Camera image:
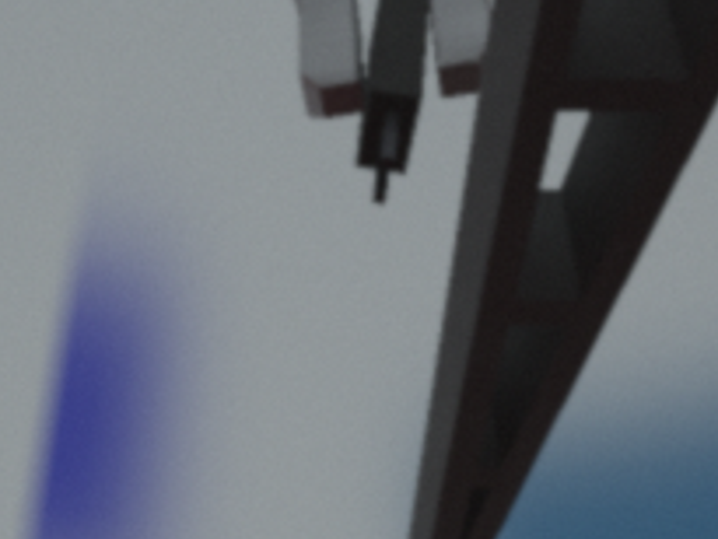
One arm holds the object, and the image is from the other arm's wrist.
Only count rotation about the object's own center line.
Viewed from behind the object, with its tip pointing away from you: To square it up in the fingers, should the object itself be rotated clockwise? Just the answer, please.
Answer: Yes

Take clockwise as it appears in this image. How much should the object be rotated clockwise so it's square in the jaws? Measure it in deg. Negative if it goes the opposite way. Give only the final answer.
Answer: -18
